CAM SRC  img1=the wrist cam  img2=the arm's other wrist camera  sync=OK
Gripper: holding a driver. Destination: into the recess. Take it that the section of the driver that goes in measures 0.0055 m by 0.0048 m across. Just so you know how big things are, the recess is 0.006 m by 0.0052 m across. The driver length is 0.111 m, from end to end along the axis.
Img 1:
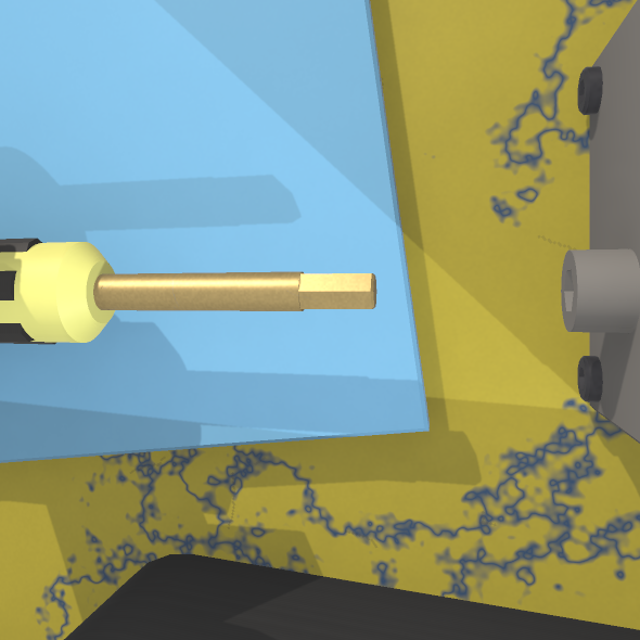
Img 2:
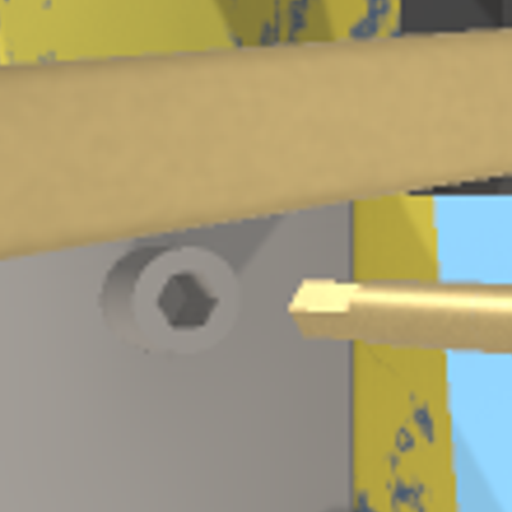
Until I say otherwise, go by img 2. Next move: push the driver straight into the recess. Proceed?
Yes. It's lined up and straight, so guide it straight in.
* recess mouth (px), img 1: [568, 291]
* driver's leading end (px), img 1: [375, 291]
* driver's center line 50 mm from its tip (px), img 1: [52, 292]
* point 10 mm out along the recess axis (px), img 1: [483, 291]
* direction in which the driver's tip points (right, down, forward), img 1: [0.96, 0.00, -0.27]
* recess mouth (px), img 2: [187, 300]
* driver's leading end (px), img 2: [316, 308]
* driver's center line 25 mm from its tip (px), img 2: [479, 317]
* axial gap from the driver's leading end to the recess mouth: 23.9 mm
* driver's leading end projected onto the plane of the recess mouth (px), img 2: [188, 300]
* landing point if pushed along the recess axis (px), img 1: [568, 291]
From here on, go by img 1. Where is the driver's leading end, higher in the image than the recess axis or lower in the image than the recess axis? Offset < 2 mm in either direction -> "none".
none
